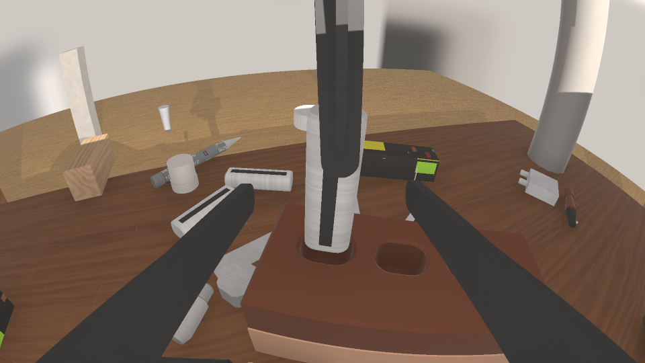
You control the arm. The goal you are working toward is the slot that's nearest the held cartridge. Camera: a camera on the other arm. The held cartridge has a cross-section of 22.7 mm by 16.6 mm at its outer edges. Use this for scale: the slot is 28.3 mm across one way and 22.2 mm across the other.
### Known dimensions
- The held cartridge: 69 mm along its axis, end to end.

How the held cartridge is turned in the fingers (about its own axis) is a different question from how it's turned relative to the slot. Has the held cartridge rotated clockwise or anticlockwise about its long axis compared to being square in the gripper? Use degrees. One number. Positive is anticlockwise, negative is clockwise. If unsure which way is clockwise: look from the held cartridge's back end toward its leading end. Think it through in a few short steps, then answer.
Across its leading end, its midline runs from (307, 237) to (347, 244)
Square in the fingers, that would run from (307, 240) to (347, 241)
So it's rolled about 12° clockwise
Answer: -12
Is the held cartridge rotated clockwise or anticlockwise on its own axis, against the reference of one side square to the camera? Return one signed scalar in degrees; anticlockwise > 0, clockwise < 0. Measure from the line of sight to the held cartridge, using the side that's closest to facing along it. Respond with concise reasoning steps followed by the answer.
Across its leading end, its midline runs from (307, 237) to (347, 244)
Square to the camera, that would run from (307, 239) to (347, 242)
So it's rolled about 6° clockwise
Answer: -6
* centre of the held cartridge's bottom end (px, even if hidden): (327, 241)
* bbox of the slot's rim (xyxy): [299, 230, 353, 263]
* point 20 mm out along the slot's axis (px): (329, 217)
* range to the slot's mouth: 15.3 cm
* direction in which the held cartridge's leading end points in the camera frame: [-0.05, 0.83, 0.56]
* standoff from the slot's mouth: 5.9 mm
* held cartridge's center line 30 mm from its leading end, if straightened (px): (331, 193)
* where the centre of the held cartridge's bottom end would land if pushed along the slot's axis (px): (326, 248)
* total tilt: 0 deg
